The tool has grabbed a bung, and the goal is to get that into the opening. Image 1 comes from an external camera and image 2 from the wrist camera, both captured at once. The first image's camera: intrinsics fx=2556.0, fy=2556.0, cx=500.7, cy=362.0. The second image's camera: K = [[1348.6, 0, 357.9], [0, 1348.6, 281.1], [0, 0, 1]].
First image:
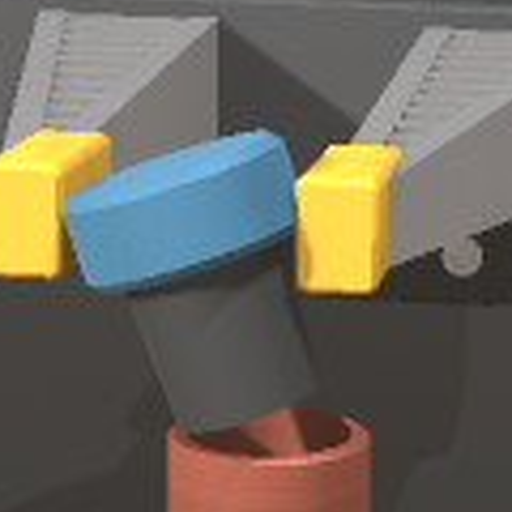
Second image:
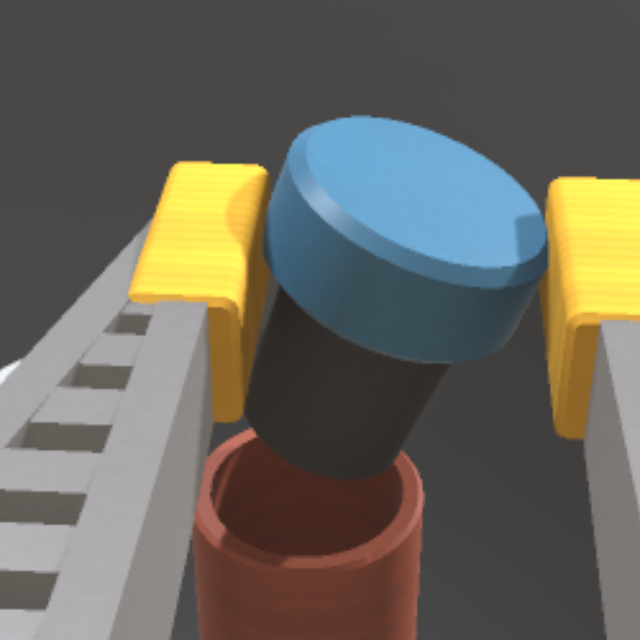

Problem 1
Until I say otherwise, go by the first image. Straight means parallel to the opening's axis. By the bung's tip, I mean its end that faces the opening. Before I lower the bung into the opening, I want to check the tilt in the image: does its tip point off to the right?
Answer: Yes
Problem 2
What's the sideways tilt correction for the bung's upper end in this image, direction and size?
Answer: Right, 18.7°
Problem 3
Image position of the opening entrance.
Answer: (269, 432)
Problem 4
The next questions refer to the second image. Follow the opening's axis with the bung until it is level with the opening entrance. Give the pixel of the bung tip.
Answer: (322, 454)
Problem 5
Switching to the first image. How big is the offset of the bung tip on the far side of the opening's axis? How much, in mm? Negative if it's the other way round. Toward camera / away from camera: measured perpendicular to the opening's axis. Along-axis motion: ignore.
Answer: -4.0
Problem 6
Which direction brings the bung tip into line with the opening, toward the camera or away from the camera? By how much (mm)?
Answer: 4.0 mm away
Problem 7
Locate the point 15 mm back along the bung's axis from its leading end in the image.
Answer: (198, 252)
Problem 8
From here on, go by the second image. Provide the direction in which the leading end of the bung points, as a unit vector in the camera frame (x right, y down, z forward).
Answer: [-0.34, 0.78, 0.53]
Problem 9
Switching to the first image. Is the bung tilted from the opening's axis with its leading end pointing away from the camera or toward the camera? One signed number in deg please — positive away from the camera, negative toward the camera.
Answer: -3.5
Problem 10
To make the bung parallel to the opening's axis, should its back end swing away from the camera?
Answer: no
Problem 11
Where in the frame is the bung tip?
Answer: (251, 405)
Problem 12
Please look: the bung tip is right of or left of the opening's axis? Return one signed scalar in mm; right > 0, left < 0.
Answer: -1.7
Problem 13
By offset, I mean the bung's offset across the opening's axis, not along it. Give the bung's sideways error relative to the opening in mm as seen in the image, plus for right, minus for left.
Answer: -1.7 mm
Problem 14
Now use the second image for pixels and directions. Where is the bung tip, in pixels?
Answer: (322, 419)
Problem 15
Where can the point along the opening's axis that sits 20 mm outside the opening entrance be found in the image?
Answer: (306, 282)
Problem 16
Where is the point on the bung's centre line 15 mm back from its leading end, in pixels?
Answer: (387, 277)
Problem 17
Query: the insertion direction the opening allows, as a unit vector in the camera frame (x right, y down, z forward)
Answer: [-0.02, 0.84, 0.55]
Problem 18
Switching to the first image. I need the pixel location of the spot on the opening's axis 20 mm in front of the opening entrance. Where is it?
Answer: (270, 223)
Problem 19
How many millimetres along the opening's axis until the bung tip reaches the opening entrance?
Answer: 3.8 mm
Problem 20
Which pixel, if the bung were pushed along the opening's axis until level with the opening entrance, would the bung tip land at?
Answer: (250, 444)
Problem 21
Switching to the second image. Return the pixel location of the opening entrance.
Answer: (307, 488)
